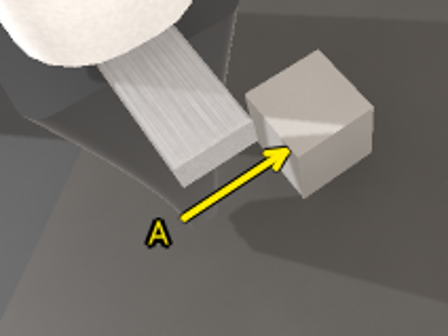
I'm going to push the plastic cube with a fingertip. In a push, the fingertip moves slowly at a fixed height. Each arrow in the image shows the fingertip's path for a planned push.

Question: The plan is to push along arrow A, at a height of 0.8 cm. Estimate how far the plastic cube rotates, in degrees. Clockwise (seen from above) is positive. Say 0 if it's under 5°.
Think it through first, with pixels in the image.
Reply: The push goes from [184, 218] to [285, 151].
In the image, it goes mostly right.
The center of mass is at [311, 124]. Projected to the push's height, it's at [312, 133].
The push's line passes through the center of mass.
Pushing right, through the center of mass, slides it with almost no turn.
Answer: 0
